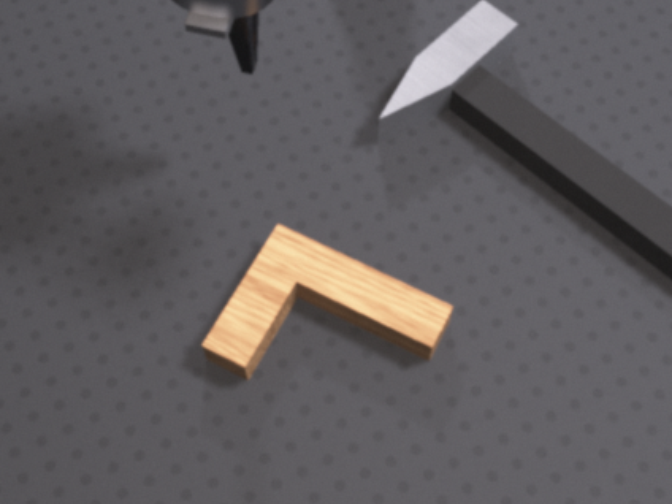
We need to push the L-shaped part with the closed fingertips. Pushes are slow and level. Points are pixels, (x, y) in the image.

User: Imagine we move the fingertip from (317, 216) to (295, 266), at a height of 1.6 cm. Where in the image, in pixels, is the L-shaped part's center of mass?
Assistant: (318, 301)

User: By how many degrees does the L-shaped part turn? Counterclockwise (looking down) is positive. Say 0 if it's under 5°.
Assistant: 15
